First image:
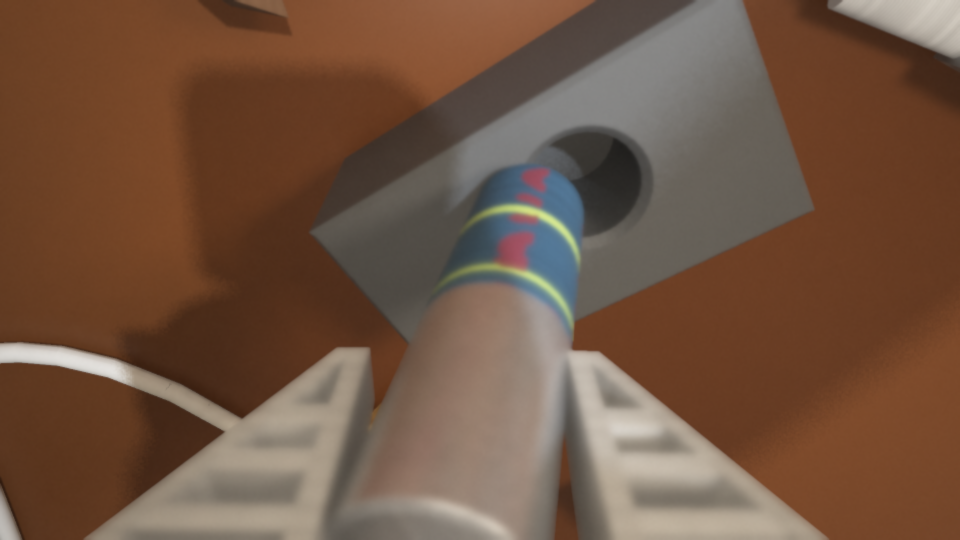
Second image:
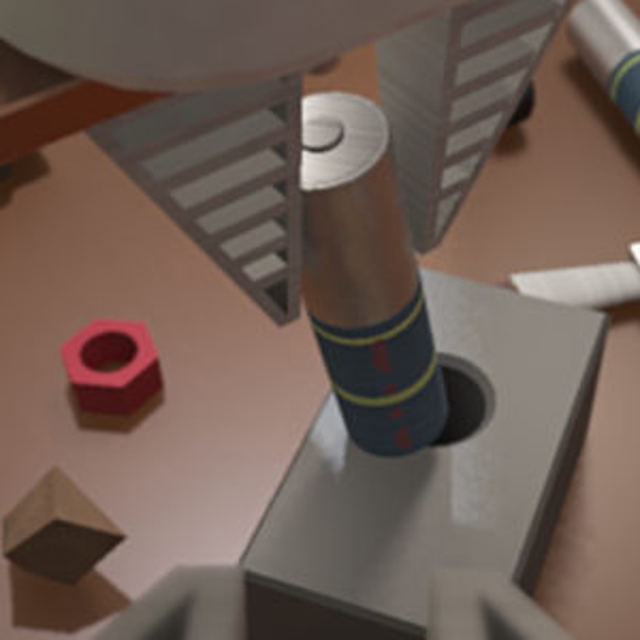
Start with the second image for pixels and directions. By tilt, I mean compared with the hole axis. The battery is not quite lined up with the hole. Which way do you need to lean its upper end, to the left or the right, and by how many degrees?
To the right, 9°

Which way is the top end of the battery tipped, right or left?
It's tipped left.

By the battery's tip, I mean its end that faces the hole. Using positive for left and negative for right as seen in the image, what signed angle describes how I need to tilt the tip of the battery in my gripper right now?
9°

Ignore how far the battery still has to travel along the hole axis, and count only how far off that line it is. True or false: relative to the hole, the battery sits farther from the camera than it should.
False

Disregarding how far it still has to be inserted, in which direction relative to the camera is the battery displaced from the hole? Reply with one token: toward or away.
toward

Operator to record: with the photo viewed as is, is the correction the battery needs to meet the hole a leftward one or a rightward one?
Rightward

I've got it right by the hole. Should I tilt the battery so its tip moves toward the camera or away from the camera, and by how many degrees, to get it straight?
Tip toward the camera, 6°

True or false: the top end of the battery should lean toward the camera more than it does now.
False

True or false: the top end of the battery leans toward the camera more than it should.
True
